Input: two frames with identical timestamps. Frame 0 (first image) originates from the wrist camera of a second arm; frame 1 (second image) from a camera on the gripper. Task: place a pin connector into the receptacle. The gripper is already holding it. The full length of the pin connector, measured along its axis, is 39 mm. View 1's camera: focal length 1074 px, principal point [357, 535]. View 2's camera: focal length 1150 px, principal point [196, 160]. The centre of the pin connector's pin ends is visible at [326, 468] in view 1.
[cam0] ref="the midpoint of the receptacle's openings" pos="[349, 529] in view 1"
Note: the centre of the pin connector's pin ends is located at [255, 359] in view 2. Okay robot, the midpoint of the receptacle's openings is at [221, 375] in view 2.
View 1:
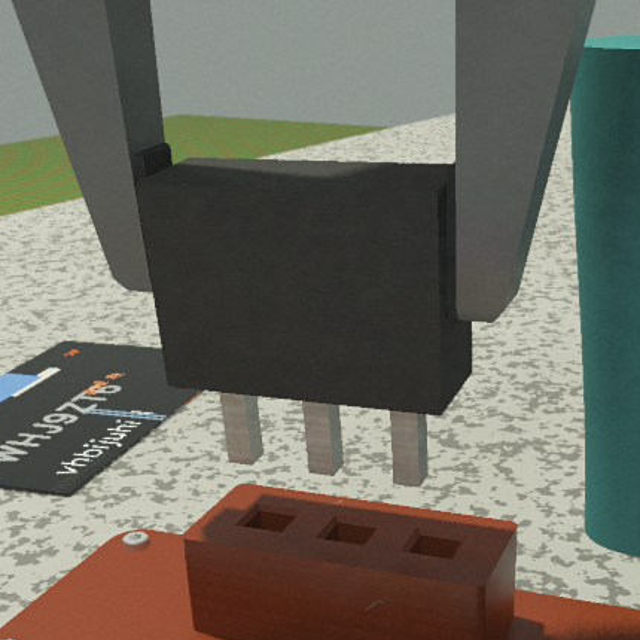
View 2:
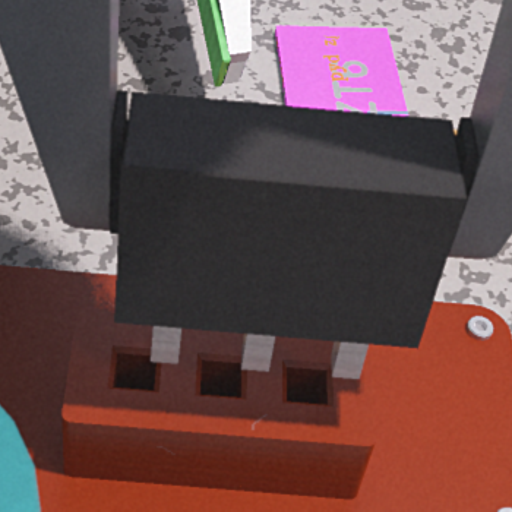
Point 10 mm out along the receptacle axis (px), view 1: [346, 462]
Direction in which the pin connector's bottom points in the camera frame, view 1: [0.06, 0.85, 0.52]
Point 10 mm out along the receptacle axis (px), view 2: [227, 333]
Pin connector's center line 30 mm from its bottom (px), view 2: [283, 197]
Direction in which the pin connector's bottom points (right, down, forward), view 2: [-0.08, 0.74, 0.67]
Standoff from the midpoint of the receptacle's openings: 7.6 mm
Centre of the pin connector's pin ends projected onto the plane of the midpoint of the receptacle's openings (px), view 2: [249, 391]
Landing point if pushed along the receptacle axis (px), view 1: [328, 519]
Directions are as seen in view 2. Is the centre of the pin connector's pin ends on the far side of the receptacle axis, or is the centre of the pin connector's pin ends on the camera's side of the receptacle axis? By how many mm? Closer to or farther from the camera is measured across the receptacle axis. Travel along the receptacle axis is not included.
Camera's side, 1.6 mm
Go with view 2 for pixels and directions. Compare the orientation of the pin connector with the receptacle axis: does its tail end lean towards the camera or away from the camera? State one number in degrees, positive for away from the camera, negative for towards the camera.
4
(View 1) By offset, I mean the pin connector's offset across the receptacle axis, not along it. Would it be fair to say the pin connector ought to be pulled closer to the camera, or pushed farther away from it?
pulled
